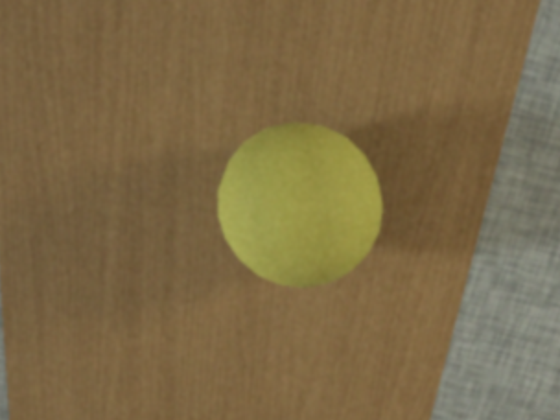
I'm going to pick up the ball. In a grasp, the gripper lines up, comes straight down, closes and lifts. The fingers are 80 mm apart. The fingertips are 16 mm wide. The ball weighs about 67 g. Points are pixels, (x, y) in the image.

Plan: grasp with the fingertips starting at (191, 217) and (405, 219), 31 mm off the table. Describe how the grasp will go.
It's held firmly, and lifts cleanly.
